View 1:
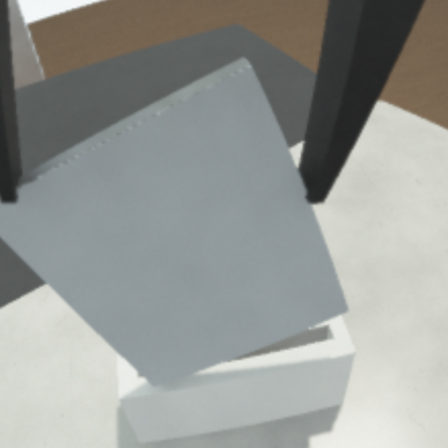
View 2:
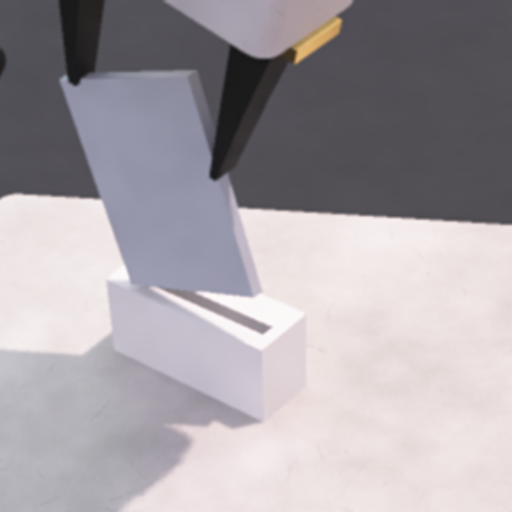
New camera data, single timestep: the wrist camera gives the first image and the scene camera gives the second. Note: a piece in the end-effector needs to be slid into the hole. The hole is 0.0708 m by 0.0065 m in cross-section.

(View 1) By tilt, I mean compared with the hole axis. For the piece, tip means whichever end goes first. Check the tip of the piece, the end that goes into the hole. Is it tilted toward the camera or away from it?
Away from it

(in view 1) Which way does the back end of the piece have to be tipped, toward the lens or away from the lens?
Away from the lens

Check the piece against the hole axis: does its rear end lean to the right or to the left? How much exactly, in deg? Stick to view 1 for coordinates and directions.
Left, 17 degrees

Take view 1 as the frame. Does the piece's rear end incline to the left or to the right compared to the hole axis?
Left

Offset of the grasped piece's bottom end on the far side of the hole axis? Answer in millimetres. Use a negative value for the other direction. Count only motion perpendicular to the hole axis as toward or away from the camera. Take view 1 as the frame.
-6.1

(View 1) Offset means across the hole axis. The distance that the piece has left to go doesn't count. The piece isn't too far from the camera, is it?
No, it isn't.

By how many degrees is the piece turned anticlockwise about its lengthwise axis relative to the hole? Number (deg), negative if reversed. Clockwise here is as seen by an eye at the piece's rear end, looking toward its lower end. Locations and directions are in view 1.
0
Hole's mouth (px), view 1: [236, 352]
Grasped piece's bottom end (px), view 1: [247, 346]
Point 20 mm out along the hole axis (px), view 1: [232, 317]
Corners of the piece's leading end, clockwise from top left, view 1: [153, 374], [344, 299], [349, 311], [154, 387]
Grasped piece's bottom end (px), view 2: [194, 288]
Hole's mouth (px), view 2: [200, 300]
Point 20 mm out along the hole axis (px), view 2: [197, 259]
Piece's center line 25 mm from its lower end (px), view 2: [176, 232]
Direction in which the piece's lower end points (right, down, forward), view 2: [0.33, 0.77, 0.55]
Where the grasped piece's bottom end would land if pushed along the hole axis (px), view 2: [196, 311]
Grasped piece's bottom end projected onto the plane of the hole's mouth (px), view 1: [248, 365]

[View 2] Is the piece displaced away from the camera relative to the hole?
No

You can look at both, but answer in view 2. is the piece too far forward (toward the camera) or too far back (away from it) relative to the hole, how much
too far forward, 7.1 mm
